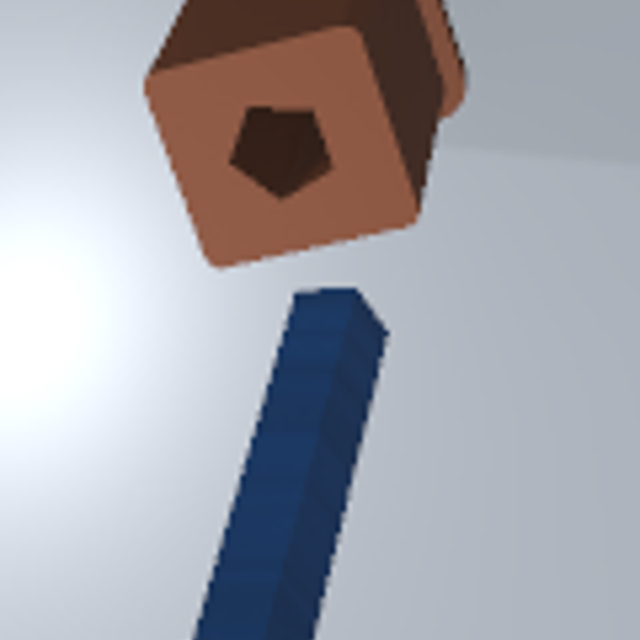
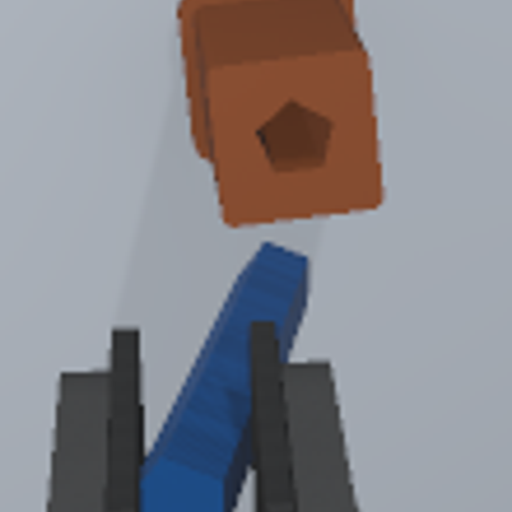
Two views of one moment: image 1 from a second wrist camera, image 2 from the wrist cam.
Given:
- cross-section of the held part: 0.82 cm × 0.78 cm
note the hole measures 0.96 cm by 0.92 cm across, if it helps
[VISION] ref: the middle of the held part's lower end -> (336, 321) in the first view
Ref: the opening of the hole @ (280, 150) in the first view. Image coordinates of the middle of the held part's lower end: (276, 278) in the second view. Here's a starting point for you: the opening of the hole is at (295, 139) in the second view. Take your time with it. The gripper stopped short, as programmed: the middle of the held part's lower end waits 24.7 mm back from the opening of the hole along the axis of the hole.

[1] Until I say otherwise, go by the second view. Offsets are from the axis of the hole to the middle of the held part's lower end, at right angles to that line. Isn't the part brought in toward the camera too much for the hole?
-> No

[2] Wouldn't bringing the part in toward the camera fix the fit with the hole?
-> Yes

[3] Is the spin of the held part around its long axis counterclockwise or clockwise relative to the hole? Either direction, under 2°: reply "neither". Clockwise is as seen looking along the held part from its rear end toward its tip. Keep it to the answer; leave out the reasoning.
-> counterclockwise

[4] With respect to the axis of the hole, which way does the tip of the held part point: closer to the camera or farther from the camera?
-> farther

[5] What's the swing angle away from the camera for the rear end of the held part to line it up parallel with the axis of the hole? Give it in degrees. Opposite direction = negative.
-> 10

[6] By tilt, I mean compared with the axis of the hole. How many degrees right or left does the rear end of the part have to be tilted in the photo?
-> 11° right.
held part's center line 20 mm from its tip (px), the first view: (285, 506)
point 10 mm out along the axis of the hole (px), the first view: (264, 198)
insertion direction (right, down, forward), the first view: [0.18, -0.36, 0.91]
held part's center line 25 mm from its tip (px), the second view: (244, 355)
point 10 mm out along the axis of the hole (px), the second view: (305, 167)
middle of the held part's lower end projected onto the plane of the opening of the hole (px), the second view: (256, 196)
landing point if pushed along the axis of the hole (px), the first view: (370, 188)
